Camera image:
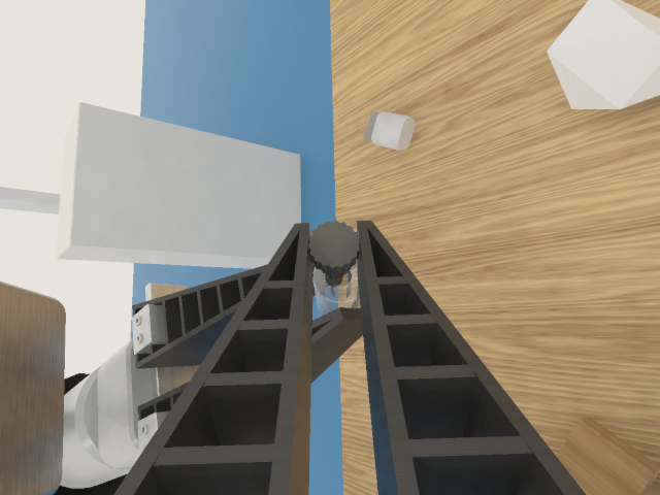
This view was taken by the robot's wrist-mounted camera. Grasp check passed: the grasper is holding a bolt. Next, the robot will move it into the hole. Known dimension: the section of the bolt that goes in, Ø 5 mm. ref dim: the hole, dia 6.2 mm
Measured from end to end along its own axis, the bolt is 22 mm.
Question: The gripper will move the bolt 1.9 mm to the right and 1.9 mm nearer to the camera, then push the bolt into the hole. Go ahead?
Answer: No. That move goes the wrong way. Shift the bolt 1.9 mm to the right and 1.9 mm further from the camera. Then slide it straight in.
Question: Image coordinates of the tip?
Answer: [333, 278]
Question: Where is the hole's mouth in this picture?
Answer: [340, 275]
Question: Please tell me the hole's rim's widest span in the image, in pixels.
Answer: 22
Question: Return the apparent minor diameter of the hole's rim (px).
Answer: 20
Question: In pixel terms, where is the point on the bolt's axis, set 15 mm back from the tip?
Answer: [334, 255]
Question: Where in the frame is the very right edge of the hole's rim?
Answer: [351, 275]
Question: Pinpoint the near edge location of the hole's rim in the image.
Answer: [340, 286]
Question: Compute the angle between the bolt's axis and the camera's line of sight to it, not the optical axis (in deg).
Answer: 22
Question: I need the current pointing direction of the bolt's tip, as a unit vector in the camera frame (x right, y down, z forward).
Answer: [0.01, 0.43, 0.90]
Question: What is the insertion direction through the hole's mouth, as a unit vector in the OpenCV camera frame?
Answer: [0.02, 0.42, 0.91]
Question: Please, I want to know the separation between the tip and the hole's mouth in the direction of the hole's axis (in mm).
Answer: 3.1
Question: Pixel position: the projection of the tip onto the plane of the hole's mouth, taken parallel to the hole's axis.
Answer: [334, 282]
